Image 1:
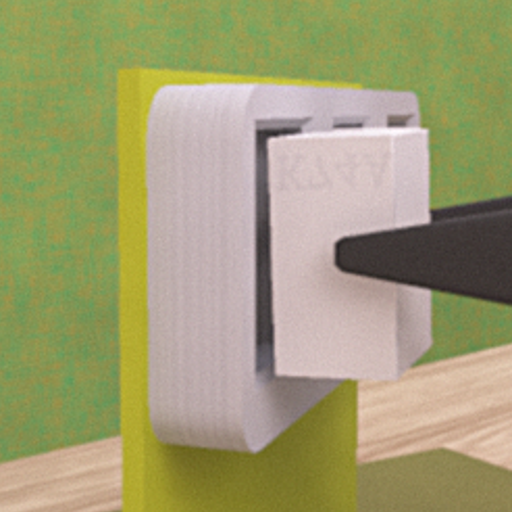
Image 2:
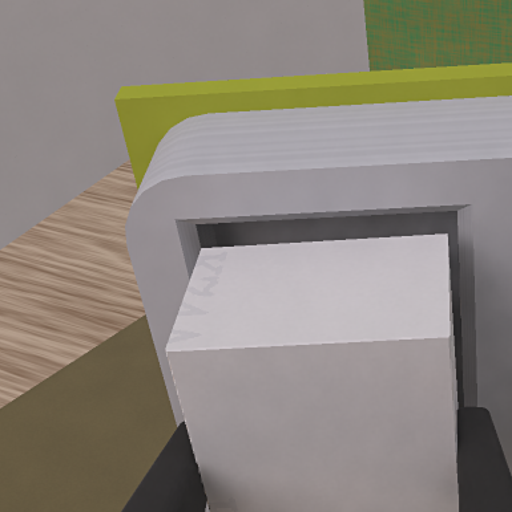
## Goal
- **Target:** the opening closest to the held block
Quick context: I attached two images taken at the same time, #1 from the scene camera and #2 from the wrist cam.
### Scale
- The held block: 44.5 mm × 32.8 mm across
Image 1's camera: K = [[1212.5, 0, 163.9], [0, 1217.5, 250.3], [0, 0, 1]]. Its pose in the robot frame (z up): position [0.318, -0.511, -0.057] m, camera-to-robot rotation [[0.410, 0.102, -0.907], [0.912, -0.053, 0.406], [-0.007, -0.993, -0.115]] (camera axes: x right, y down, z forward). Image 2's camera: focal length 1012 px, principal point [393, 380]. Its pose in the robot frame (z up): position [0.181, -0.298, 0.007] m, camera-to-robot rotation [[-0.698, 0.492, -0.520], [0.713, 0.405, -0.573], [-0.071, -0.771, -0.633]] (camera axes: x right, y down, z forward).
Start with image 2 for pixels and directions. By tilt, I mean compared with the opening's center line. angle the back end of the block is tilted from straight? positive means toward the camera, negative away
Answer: +2°
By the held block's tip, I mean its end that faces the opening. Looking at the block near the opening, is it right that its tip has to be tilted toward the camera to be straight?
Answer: Yes
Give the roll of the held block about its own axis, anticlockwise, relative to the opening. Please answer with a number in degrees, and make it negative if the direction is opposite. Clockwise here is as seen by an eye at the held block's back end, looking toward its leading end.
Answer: 1
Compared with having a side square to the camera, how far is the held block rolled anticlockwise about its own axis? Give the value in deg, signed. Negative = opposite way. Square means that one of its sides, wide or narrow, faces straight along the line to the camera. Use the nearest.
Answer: 12
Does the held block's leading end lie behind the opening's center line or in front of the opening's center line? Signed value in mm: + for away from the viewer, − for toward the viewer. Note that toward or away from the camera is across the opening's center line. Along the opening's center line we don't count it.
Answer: 0.2
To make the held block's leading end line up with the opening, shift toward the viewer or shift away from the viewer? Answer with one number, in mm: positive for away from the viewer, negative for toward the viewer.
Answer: -0.2
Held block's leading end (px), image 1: [296, 247]
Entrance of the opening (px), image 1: [285, 246]
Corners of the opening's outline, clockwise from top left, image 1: [258, 129], [310, 126], [309, 346], [258, 379]
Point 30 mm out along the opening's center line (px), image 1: [437, 252]
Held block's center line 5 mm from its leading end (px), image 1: [320, 247]
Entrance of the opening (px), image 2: [342, 363]
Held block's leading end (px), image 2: [342, 373]
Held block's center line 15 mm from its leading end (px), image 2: [335, 441]
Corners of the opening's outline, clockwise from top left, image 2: [193, 232], [457, 218], [466, 473], [249, 480]
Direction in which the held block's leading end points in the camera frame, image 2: [0.03, -0.61, 0.79]
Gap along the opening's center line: 2.2 mm
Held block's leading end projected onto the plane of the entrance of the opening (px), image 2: [343, 364]
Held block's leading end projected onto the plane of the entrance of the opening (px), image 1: [286, 247]
